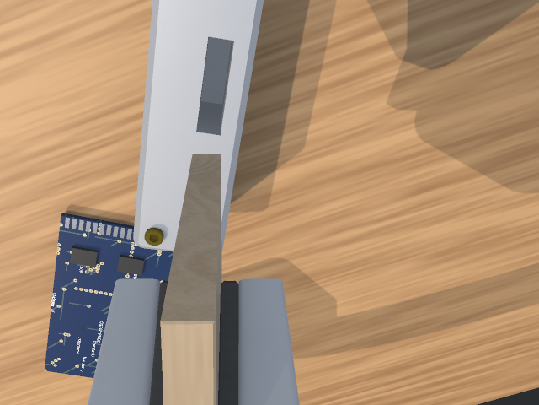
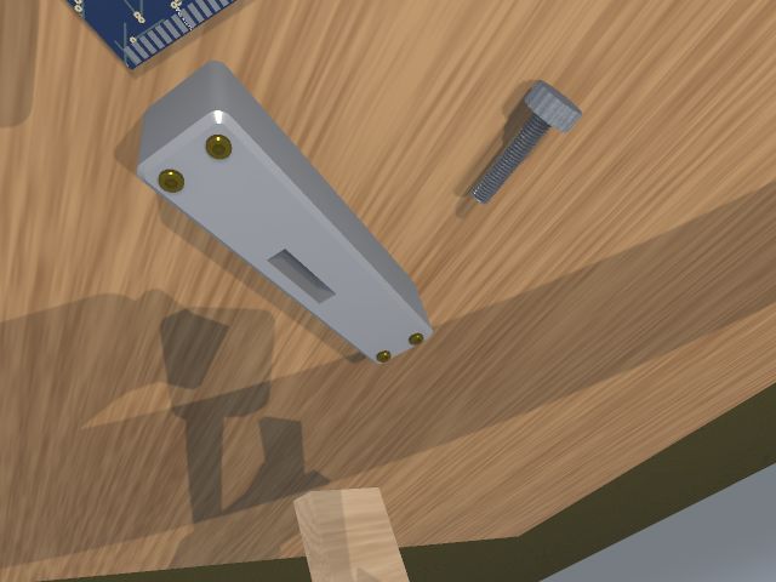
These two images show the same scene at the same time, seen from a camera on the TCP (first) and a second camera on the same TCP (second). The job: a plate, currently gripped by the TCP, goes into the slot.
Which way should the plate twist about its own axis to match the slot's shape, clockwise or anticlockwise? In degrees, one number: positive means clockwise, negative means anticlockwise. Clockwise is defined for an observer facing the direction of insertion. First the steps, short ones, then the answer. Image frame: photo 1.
Across its tip, its midline runs from [193, 221] to [221, 221]
Matched to the slot, that would run from [193, 220] to [221, 223]
So it's rolled about 8° anticlockwise
Answer: 8
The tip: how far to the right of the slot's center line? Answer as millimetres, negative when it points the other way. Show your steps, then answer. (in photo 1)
Tip at [207, 221], slot at [214, 87]
Gap along the axis ≈ 57.2 mm
Pushed straight in, it lands at [218, 89]
Its miss has a component of 4.4 px to the right
Scale that way ≈ 4.4 px/mm
Offset = 4.4 / 4.4 = 1.0 mm
Answer: 1.0
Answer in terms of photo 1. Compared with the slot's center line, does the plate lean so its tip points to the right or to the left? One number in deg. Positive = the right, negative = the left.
0
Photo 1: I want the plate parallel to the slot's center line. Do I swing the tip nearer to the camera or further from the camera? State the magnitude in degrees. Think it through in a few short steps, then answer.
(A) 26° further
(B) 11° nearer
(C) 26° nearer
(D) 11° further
Tip at [207, 221]
30 mm back along its center line: [199, 320]
If it were straight, that would be at [195, 361]
The difference has a component of 37.8 px nearer to the camera
At about 6.78 px/mm, that's 37.8 / 6.78 = 5.6 mm
Its back end leans asin(5.6 / 30) = 11° that way, so its tip points further from the camera
Answer: B
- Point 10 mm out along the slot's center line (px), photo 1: [212, 104]
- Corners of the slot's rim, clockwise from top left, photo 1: [208, 36], [234, 40], [220, 135], [196, 131]
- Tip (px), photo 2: [339, 492]
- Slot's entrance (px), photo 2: [303, 278]
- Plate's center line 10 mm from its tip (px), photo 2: [354, 547]
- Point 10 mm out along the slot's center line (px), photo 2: [308, 306]
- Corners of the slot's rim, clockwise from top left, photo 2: [266, 260], [285, 248], [336, 294], [319, 303]
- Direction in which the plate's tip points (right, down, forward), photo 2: [-0.33, -0.81, 0.49]
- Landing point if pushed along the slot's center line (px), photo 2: [300, 279]
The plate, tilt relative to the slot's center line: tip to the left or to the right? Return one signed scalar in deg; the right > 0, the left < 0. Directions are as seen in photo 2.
-6
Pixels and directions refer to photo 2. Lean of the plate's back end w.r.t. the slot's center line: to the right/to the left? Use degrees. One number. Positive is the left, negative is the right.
-6
